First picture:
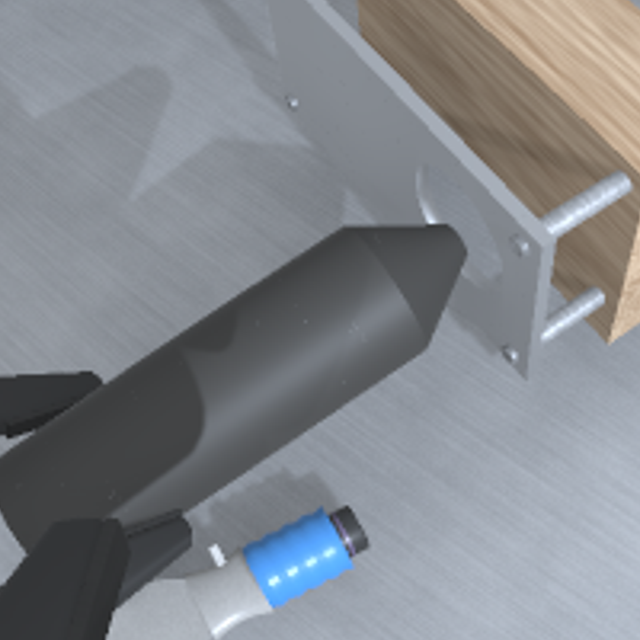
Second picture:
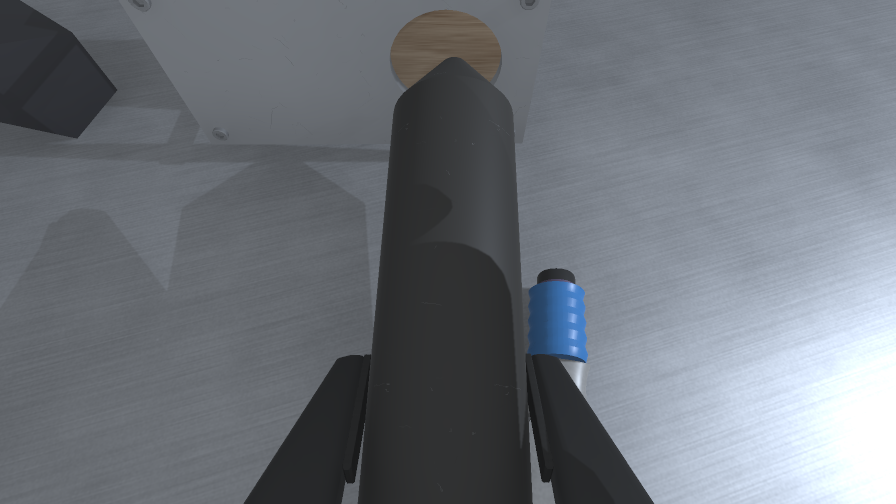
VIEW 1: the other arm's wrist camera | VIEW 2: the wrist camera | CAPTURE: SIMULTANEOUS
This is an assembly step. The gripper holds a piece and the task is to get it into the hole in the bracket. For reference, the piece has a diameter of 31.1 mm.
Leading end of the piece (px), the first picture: (457, 240)
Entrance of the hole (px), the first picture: (457, 229)
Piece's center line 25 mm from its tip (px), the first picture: (359, 305)
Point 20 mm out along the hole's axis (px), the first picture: (380, 276)
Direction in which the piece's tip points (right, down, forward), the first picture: [0.81, -0.55, 0.22]
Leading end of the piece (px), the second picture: (454, 68)
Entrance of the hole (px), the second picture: (445, 64)
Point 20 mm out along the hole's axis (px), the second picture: (445, 114)
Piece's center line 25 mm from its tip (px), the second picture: (452, 141)
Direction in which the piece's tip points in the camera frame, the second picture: [0.02, -0.91, 0.40]
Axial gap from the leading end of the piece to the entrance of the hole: 2 mm
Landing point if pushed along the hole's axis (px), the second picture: (454, 63)
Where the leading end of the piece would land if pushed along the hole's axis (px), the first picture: (464, 235)
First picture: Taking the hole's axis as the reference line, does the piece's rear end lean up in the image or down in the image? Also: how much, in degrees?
Down, 2 degrees
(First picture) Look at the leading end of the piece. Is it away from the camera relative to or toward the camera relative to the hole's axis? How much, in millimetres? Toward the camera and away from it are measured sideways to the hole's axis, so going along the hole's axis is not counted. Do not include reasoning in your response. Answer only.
Toward, 1 mm
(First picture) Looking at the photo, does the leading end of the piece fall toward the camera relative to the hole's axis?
Yes
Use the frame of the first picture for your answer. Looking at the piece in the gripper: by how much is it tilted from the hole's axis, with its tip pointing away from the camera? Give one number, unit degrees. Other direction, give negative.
-7
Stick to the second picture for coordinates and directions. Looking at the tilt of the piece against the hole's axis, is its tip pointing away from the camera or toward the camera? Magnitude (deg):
Toward, 7 degrees
